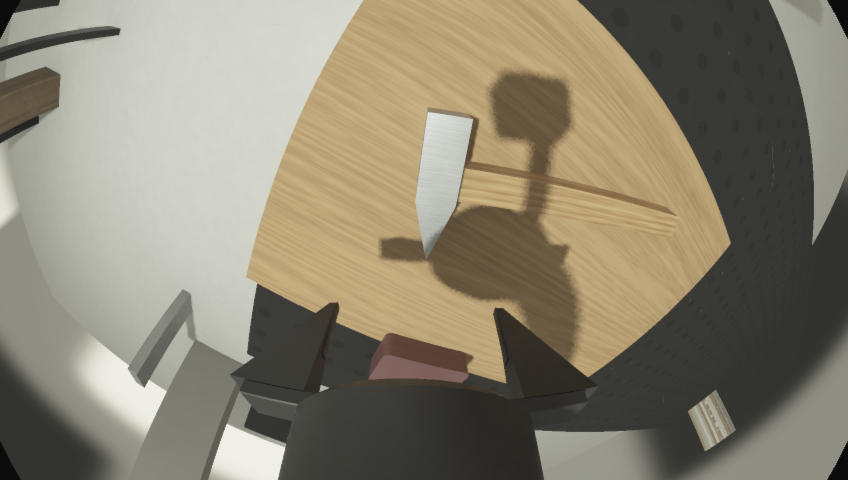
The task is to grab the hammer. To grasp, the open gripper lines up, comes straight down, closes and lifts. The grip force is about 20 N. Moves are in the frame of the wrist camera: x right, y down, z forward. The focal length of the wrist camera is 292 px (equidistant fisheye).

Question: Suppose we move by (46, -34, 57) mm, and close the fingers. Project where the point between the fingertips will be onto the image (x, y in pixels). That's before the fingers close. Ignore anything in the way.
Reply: (489, 235)

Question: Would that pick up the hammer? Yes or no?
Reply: No
